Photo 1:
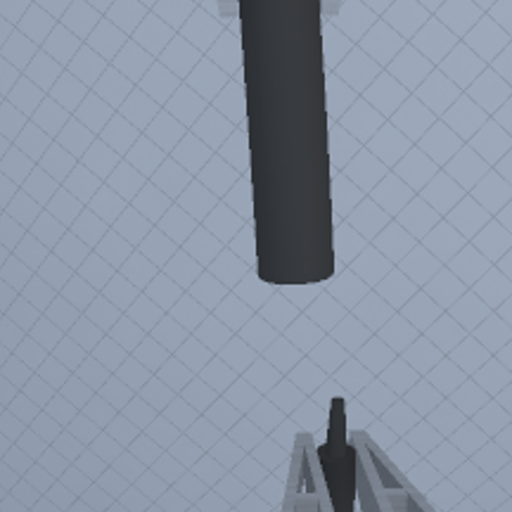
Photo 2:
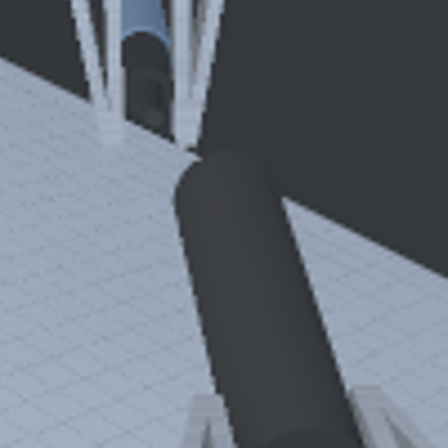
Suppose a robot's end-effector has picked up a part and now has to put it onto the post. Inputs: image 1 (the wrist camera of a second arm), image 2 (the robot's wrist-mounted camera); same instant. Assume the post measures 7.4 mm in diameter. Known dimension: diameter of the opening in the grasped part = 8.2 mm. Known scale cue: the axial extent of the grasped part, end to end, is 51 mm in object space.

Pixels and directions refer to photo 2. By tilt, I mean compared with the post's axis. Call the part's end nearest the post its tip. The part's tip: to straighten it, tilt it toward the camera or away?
Away, by 8°.
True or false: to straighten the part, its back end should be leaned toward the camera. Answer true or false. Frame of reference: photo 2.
true
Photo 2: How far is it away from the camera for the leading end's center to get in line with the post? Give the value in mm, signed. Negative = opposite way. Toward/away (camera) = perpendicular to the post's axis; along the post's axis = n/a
-3.5
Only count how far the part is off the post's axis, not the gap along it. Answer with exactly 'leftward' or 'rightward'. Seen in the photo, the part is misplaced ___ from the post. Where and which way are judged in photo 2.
rightward
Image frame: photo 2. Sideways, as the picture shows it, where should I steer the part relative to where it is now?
Further left
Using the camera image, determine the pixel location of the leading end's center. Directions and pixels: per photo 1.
(296, 275)
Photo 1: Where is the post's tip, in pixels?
(337, 400)
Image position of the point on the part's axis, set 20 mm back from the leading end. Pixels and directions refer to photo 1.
(288, 145)
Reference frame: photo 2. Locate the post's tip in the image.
(153, 117)
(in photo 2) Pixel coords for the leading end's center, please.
(225, 196)
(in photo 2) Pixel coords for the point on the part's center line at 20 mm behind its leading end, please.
(252, 292)
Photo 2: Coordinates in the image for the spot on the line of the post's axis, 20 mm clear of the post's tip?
(164, 177)
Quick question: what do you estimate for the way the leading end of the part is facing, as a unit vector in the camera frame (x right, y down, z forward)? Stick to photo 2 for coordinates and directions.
[-0.07, -0.46, 0.89]
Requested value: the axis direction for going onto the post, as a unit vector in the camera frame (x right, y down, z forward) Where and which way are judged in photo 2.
[-0.03, -0.34, 0.94]
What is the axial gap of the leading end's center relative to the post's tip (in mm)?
20.8 mm
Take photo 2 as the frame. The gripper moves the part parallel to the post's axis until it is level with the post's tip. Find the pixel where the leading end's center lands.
(208, 133)
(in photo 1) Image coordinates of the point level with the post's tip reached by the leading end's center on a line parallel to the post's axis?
(295, 395)
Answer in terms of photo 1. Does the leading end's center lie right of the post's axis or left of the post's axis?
left
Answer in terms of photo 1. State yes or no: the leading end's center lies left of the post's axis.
yes
